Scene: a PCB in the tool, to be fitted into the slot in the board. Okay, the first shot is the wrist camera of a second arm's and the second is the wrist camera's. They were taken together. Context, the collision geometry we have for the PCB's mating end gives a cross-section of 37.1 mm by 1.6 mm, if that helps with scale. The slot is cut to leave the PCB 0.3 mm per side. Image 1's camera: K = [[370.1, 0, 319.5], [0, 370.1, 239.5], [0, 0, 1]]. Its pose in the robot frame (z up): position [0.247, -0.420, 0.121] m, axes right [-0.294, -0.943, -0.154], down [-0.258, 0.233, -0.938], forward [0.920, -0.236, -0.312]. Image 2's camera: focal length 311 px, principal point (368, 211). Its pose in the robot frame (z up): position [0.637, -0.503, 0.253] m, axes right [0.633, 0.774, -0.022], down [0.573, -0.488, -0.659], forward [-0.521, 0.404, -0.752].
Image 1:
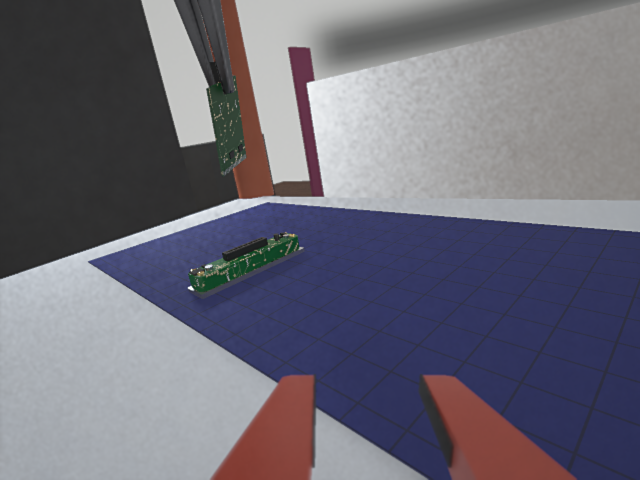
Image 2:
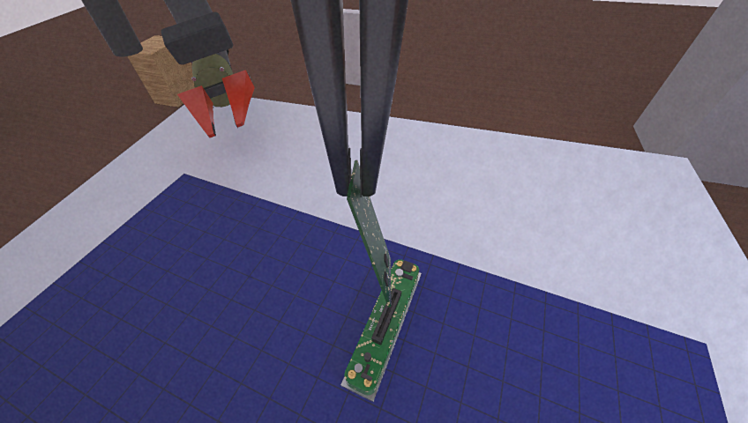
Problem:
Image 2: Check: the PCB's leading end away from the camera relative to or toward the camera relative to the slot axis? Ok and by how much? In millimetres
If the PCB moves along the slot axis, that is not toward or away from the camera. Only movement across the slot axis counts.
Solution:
toward, 9.9 mm
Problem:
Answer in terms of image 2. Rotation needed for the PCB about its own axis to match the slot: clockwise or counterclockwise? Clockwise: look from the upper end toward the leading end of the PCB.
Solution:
clockwise
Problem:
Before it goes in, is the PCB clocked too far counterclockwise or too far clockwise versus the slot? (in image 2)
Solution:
counterclockwise
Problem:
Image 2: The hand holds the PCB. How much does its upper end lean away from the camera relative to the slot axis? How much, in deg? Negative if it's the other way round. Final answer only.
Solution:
+14.1
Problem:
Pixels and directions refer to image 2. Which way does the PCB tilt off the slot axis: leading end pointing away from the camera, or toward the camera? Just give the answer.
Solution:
toward
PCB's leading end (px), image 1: (234, 166)
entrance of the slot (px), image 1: (244, 244)
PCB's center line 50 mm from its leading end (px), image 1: (225, 107)
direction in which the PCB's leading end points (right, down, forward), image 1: [0.00, 0.79, 0.62]
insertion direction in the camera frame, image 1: [0.15, 0.94, 0.31]
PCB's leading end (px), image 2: (389, 281)
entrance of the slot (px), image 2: (387, 313)
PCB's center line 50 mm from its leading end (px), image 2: (364, 210)
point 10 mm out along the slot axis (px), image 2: (387, 307)
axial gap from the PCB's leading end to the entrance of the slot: 67.8 mm
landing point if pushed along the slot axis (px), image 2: (386, 326)
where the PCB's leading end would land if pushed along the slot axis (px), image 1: (251, 241)
